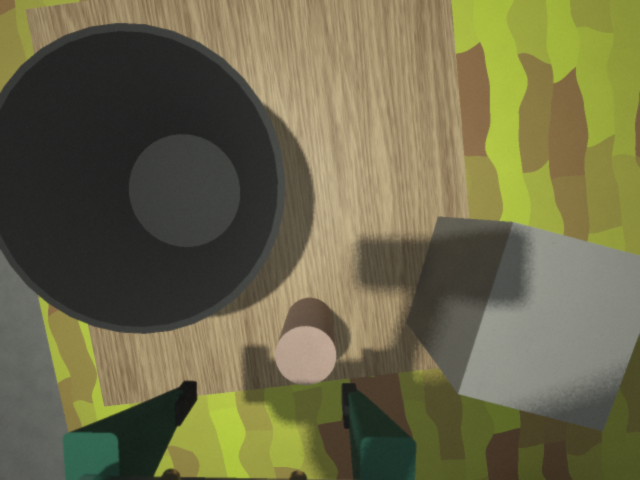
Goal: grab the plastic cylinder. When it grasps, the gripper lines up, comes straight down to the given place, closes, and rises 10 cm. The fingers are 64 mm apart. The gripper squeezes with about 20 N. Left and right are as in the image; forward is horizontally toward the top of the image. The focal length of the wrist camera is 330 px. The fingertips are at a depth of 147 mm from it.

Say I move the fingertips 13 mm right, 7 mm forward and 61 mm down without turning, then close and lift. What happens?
It's held firmly, and lifts cleanly.

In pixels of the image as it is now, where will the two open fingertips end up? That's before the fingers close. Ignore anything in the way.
(254, 326) and (356, 327)
